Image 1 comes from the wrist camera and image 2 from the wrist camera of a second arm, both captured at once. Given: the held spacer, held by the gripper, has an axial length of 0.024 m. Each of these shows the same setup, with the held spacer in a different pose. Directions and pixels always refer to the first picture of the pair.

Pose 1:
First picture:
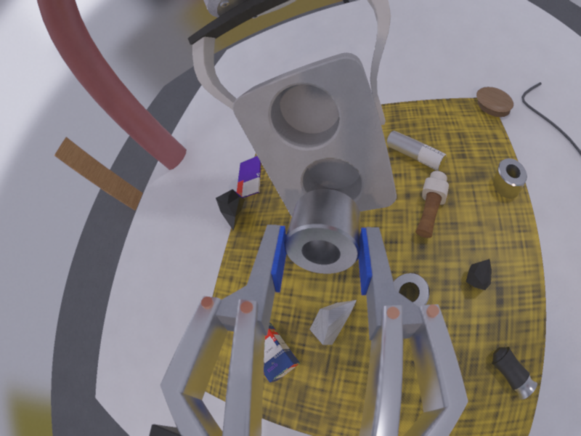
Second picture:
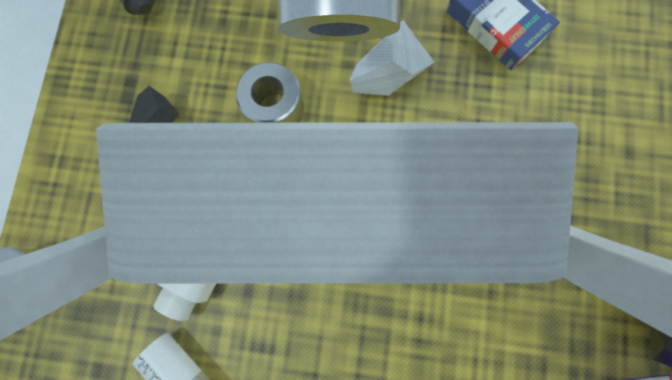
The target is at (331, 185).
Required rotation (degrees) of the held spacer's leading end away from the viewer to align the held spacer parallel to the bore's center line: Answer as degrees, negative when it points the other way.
0
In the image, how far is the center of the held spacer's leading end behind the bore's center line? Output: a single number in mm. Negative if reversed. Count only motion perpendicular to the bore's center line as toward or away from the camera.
0.0
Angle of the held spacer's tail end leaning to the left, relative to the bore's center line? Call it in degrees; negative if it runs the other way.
0
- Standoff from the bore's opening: 26.5 mm

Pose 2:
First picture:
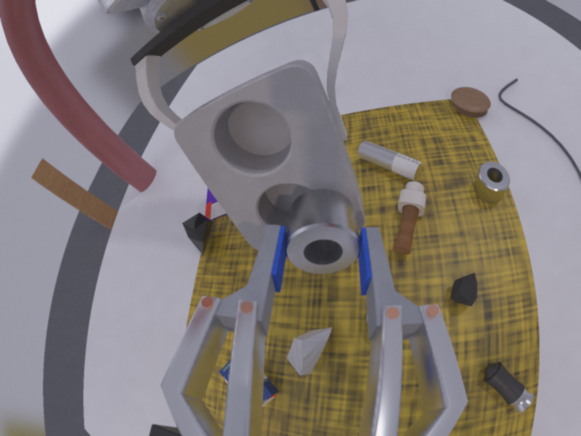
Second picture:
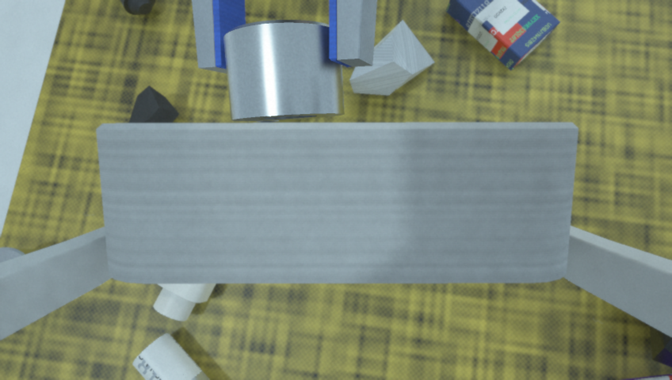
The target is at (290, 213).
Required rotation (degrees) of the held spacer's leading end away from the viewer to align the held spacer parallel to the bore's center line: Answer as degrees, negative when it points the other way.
0
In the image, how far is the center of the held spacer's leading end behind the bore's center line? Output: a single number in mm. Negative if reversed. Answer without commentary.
-1.8
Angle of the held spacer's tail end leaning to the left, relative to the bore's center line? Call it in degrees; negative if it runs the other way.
-3
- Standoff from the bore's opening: 2.1 mm

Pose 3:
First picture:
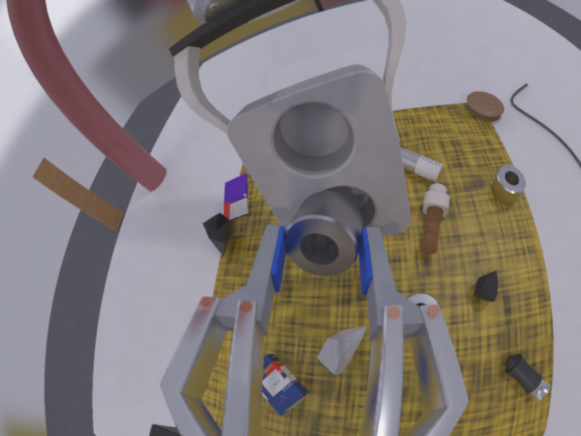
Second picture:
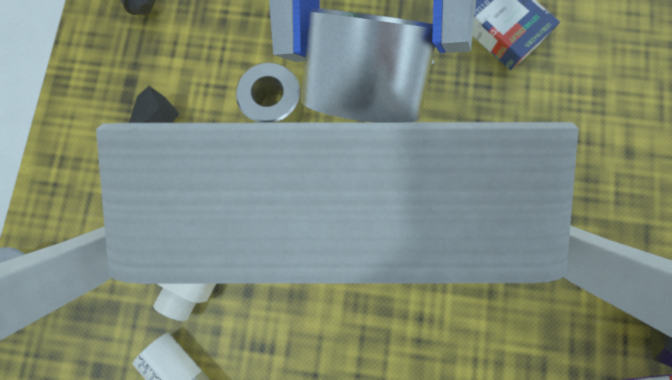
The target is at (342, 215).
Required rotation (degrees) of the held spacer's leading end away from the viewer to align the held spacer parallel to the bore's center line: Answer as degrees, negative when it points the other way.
-11
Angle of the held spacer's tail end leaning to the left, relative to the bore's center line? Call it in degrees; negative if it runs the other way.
11
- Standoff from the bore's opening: 4.7 mm

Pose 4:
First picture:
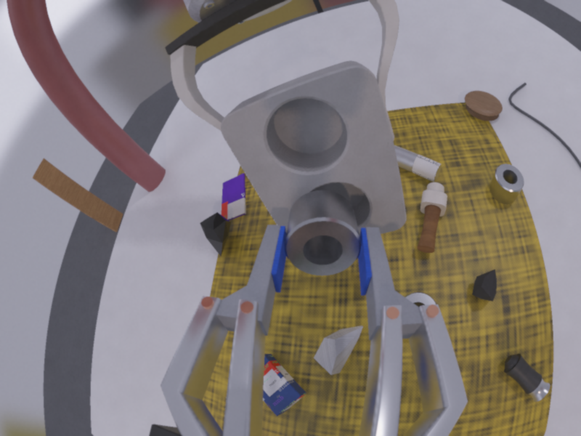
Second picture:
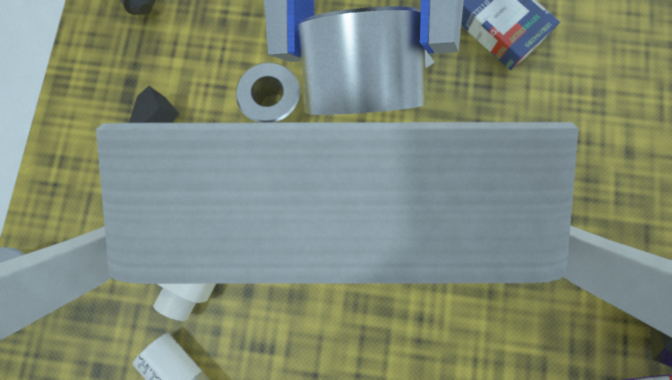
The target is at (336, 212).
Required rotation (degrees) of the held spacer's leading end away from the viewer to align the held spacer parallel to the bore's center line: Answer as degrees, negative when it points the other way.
-7
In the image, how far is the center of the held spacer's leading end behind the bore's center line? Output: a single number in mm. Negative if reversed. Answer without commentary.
1.0
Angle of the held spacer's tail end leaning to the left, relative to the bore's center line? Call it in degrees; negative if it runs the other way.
-2
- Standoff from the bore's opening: 4.7 mm
